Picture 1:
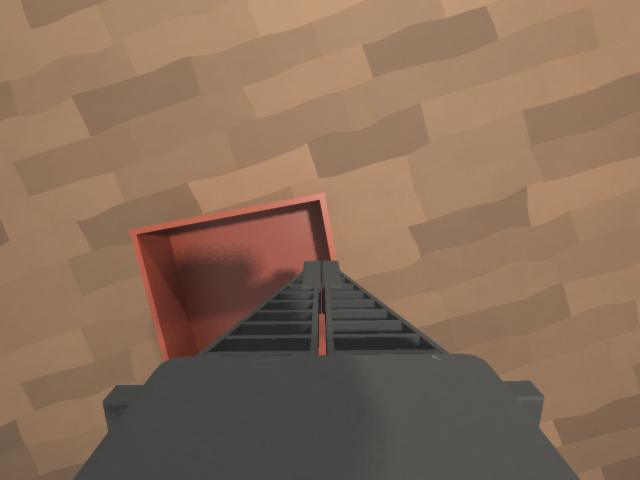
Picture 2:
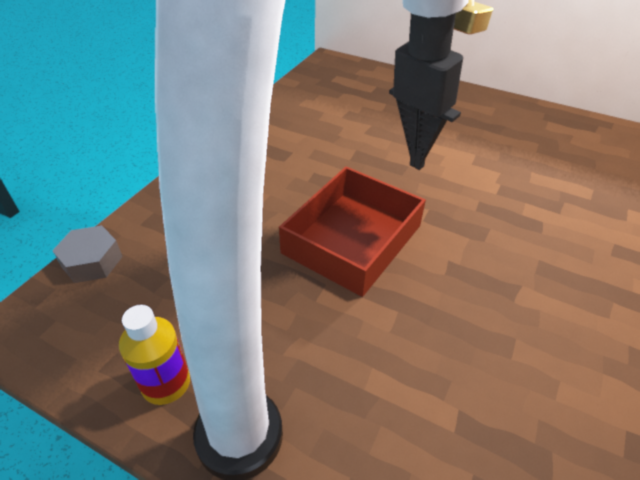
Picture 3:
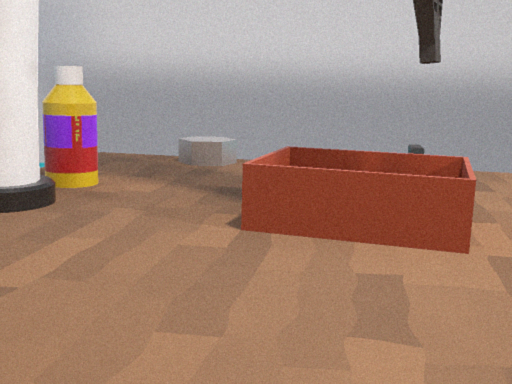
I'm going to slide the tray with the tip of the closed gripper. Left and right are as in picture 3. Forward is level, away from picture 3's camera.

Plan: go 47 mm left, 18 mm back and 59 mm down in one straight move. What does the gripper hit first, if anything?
Nothing
